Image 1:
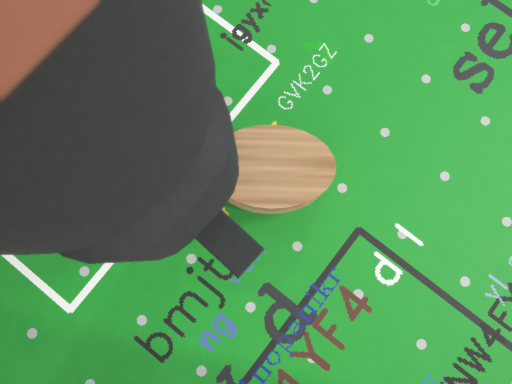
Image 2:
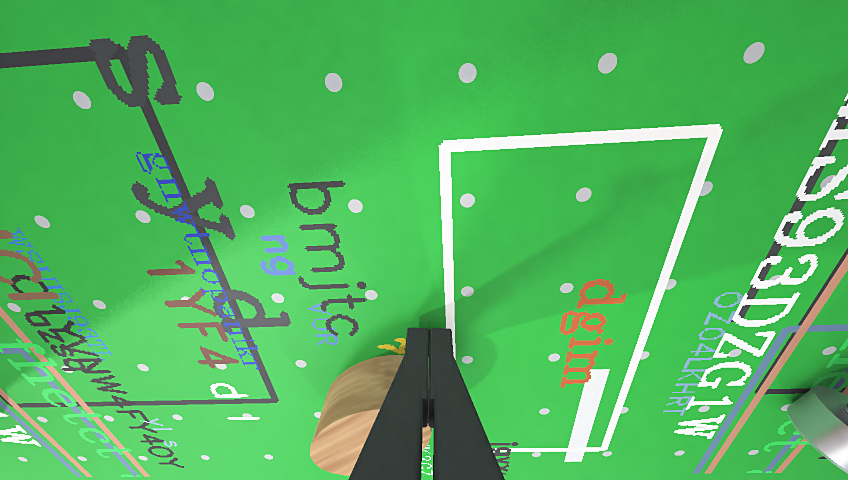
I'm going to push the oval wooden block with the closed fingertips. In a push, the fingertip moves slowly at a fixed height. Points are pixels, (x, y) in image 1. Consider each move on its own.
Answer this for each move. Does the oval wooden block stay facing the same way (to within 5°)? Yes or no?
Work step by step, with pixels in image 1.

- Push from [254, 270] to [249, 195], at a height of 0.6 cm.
Center of mass: [270, 171]
Looking along the push, its line passes 1.1 cm left of the center of mass.
Pushing on the left turns it clockwise.
Answer: No

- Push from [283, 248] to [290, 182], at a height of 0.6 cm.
Center of mass: [270, 171]
Looking along the push, its line passes 1.1 cm right of the center of mass.
Pushing on the right turns it counterclockwise.
Answer: No

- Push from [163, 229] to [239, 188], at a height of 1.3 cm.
Center of mass: [270, 171]
The line of the push goes through the center of mass.
That leaves almost no lever to turn it.
Answer: Yes

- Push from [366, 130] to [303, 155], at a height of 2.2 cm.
Center of mass: [270, 171]
The line of the push goes through the center of mass.
That leaves almost no lever to turn it.
Answer: Yes

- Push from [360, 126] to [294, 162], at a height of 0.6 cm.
Center of mass: [270, 171]
Looking along the push, its line passes 0.1 cm left of the center of mass.
That leaves almost no lever to turn it.
Answer: Yes
